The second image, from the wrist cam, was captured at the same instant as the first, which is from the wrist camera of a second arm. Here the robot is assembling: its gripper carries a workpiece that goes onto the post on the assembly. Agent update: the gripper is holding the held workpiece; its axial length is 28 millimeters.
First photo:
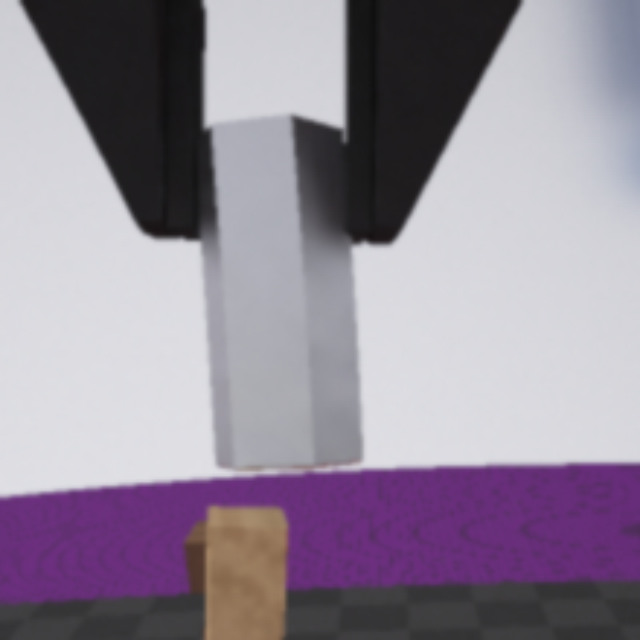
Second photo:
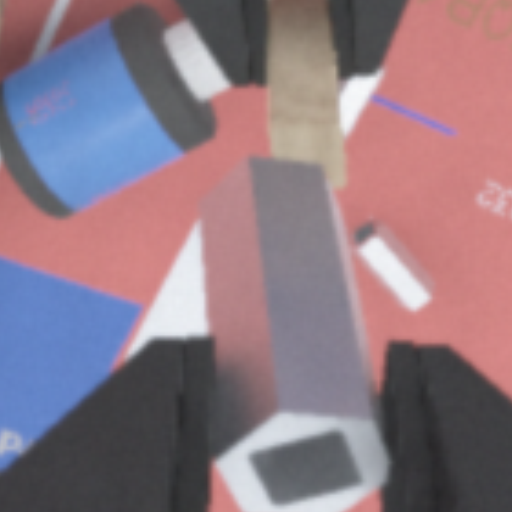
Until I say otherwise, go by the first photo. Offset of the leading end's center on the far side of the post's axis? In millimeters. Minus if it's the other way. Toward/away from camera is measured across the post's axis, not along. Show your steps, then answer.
The first photo: leading end at (288, 465), post at (247, 516)
The second photo: leading end at (271, 208), post at (308, 158)
Let g be the gap along the axis, d the offset away from the first photo's camera, and s the offset to the right in the first photo
s ≈ 3.3 mm
In the first photo it looks 4.5 mm out along the axis: 0.97 g + 0.26 d - 0.01 s = 4.5
In the second photo it looks 4.1 mm out along the axis: 0.47 g + 0.88 d - 0.05 s = 4.1
Solving: g = 3.9 mm, d = 2.7 mm
Answer: 2.7

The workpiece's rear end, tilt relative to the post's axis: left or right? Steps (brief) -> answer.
Leading end at (288, 465)
20 mm back along its center line: (274, 230)
If it were straight, that would be at (296, 226)
The difference has a component of 21.8 px left
At about 12.36 px/mm, that's 21.8 / 12.36 = 1.8 mm
Its rear end leans asin(1.8 / 20) = 5° that way, so its leading end points right
Answer: left

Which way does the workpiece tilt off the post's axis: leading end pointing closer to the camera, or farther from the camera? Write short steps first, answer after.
If it were straight, the workpiece would be seen about 78° from end-on
It's seen about 86° from end-on
Its rear end leans 86 - 78 = 8° farther from the camera, so its leading end points closer to the camera
Answer: closer

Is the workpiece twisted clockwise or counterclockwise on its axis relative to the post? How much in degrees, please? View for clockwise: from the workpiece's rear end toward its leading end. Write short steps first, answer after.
Across its leading end, its midline runs from (224, 469) to (349, 462)
Matched to the post, that would run from (222, 468) to (353, 462)
So it's rolled about 13° counterclockwise
Answer: 13° counterclockwise
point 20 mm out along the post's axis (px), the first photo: (253, 272)
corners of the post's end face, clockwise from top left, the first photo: (207, 506), (282, 508), (289, 528), (208, 526)
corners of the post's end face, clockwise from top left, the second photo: (268, 129), (342, 123), (346, 187), (275, 192)
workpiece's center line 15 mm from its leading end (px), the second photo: (288, 331)
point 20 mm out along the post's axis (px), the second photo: (315, 289)
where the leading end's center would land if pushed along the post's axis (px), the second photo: (271, 185)
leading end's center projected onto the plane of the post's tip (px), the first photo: (286, 510)
